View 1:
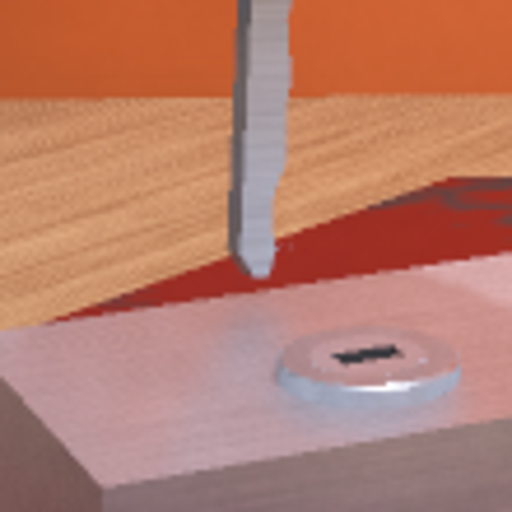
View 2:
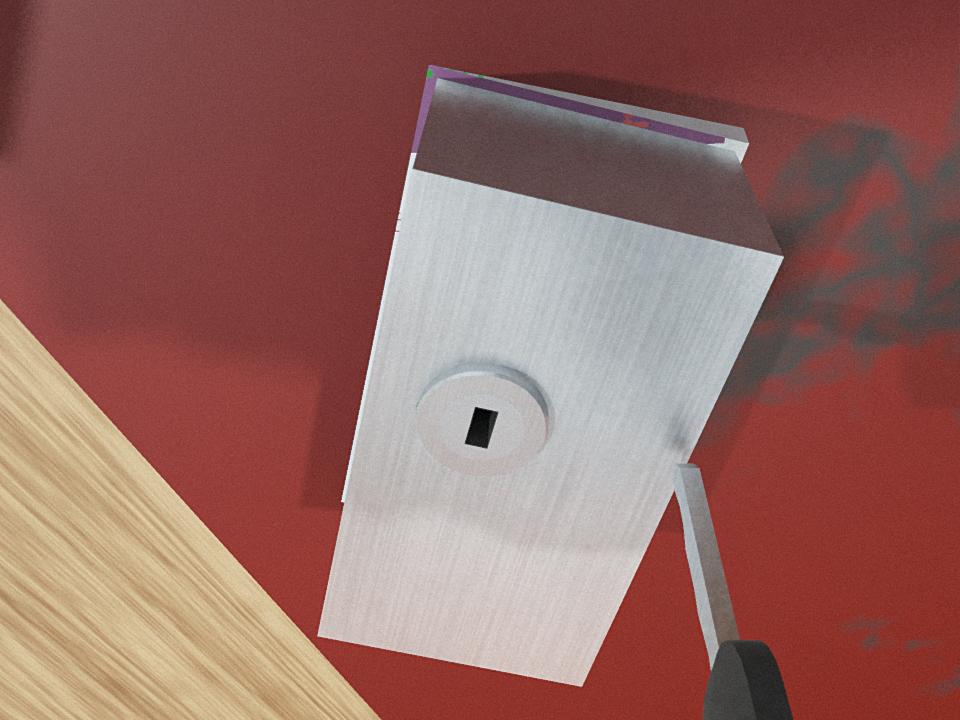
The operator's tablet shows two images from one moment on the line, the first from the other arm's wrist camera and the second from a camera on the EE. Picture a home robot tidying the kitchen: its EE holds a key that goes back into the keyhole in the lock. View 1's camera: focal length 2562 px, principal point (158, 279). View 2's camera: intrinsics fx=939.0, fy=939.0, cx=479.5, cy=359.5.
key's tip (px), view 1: (254, 274)
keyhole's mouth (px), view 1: (368, 355)
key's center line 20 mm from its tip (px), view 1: (262, 105)
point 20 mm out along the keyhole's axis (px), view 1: (365, 174)
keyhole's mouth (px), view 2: (481, 427)
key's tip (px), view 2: (683, 467)
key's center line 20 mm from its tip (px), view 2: (708, 581)
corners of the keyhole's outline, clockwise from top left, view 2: (475, 406), (498, 411), (487, 448), (464, 443)
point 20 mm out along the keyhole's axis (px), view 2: (473, 524)
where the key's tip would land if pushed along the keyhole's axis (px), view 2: (682, 466)
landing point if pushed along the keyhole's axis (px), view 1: (254, 277)
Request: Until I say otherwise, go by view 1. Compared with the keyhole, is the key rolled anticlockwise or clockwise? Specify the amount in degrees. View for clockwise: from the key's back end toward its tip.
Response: anticlockwise, 13°
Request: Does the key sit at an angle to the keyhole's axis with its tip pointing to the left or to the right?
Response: left
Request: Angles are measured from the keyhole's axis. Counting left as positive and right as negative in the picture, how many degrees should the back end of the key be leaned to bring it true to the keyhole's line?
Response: 4°
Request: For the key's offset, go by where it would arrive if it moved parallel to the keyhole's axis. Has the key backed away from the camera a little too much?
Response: Yes
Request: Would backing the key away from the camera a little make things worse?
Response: Yes
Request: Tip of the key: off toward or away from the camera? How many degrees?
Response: Toward, 6°
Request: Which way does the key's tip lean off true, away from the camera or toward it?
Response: Toward
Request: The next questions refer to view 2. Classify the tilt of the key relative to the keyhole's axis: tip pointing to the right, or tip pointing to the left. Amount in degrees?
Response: left, 2°
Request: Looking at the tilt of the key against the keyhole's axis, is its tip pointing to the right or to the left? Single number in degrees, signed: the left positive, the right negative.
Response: 2
